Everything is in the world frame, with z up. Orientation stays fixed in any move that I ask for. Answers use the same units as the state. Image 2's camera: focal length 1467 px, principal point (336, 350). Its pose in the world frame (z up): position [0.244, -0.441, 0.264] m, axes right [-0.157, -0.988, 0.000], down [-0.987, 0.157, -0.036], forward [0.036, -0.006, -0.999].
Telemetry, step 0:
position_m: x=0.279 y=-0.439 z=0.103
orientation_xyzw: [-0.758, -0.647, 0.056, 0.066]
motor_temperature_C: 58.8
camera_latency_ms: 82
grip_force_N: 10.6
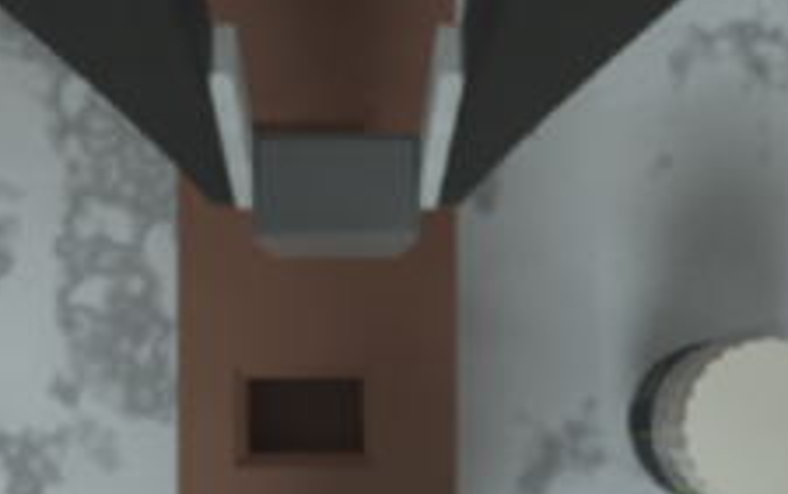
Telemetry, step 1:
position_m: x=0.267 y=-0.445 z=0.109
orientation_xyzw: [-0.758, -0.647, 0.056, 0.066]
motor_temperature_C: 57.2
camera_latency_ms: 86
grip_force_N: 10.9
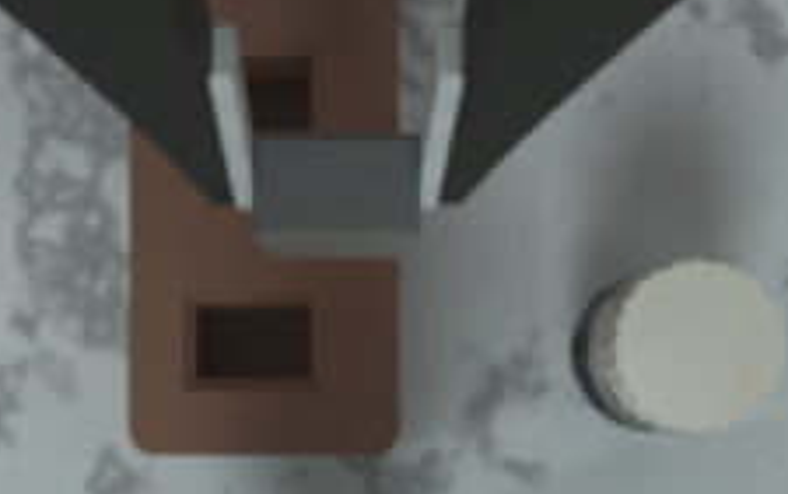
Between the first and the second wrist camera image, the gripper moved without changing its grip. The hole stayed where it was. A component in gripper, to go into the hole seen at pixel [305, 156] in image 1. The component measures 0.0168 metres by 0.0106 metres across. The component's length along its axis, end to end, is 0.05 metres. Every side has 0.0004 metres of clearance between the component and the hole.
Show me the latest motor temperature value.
57.2 C
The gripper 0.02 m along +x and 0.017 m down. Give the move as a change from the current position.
x=0.020 y=0.000 z=-0.017
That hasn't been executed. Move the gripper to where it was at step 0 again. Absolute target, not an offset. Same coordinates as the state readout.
x=0.279 y=-0.439 z=0.103
